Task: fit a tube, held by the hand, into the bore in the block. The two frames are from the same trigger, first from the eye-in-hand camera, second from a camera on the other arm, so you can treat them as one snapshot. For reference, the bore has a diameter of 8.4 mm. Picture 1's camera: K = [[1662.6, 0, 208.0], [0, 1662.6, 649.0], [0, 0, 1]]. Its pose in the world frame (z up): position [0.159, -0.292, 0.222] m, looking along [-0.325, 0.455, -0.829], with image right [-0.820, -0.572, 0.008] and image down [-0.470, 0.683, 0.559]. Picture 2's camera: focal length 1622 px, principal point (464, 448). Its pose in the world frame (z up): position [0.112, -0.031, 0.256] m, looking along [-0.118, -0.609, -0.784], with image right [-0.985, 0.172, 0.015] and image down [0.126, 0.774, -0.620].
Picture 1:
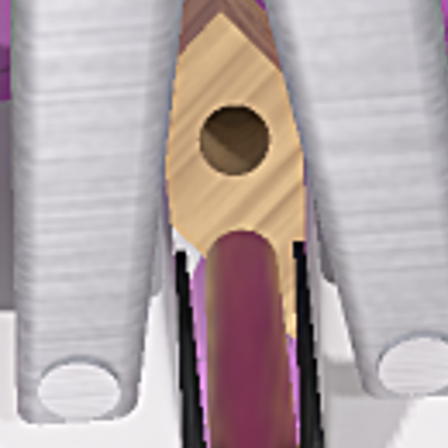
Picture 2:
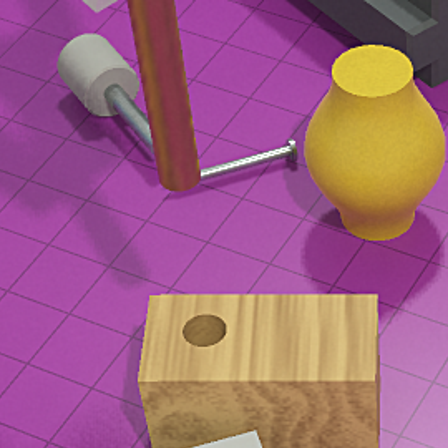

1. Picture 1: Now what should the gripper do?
It's lined up and straight, so slide it straight in.
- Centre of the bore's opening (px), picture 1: (234, 140)
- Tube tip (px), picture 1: (241, 265)
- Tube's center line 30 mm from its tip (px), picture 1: (250, 396)
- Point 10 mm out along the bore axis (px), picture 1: (236, 167)
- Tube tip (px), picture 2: (179, 177)
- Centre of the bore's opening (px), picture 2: (204, 330)
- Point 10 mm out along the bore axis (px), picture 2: (198, 294)
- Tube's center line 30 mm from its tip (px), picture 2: (156, 34)
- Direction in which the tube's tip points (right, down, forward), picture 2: [-0.01, 0.62, 0.78]
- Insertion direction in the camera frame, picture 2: [-0.01, 0.62, 0.78]
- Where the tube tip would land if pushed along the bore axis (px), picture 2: (205, 331)
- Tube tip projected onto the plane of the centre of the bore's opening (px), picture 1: (233, 143)
